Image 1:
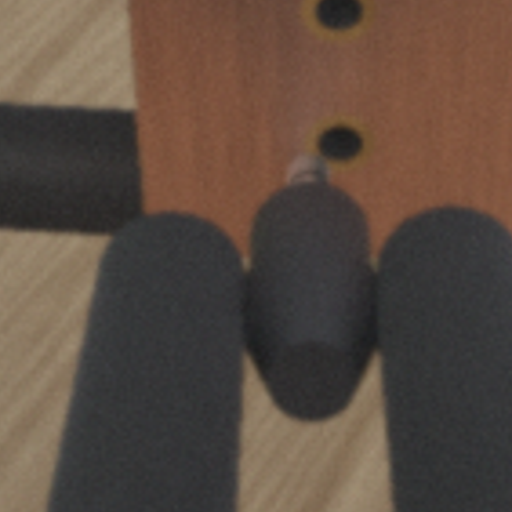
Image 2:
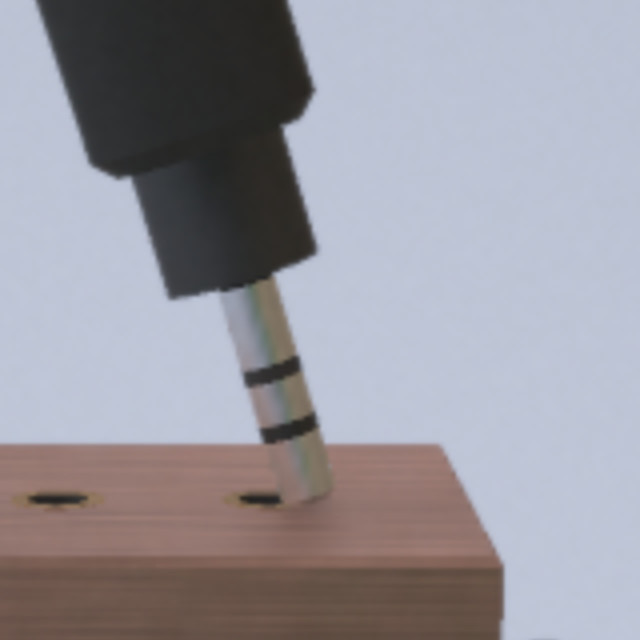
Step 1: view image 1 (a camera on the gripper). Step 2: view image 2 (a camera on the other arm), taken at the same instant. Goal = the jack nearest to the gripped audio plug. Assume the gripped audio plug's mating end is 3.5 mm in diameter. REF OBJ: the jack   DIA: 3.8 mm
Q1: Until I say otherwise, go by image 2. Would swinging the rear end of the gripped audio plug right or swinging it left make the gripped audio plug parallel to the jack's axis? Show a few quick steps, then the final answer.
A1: Tip at (311, 500)
20 mm back along its center line: (213, 174)
If it were straight, that would be at (314, 159)
The difference has a component of 101.7 px left
At about 17.35 px/mm, that's 101.7 / 17.35 = 5.9 mm
Its rear end leans asin(5.9 / 20) = 17° that way, so its tip points right
=> Right
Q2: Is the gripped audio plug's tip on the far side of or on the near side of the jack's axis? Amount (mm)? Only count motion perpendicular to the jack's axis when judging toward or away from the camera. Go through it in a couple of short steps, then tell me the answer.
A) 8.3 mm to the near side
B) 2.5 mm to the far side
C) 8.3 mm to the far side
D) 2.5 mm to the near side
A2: Image 2: tip at (311, 500), jack at (268, 499)
Image 1: tip at (309, 171), jack at (340, 143)
Let g be the gap along the axis, d the offset away from image 2's camera, and s the offset to the right in image 2
s ≈ 2.6 mm
In image 2 it looks 0.0 mm out along the axis: 0.98 g + 0.2 d = 0.0
In image 1 it looks -2.6 mm across the axis (right is positive): 1.0 d - 0.04 s = -2.6
Solving: g = 0.5 mm, d = -2.5 mm
=> D
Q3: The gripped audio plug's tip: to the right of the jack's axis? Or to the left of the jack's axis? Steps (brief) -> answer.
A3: Tip at (311, 500), jack at (268, 499)
Gap along the axis ≈ 0.5 mm
Pushed straight in, it lands at (310, 508)
Its miss has a component of 42.4 px right
Scale that way ≈ 16.58 px/mm
Offset = 42.4 / 16.58 = 2.6 mm
=> Right
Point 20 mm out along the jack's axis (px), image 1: (343, 307)
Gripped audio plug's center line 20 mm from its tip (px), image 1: (310, 269)
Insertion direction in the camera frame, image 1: [0.01, -0.65, 0.76]
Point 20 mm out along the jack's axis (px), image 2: (270, 164)
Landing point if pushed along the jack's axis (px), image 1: (309, 168)
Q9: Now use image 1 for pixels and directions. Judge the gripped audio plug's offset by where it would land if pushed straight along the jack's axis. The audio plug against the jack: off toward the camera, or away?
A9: away
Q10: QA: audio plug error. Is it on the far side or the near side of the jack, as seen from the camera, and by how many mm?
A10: Far side, 2.5 mm
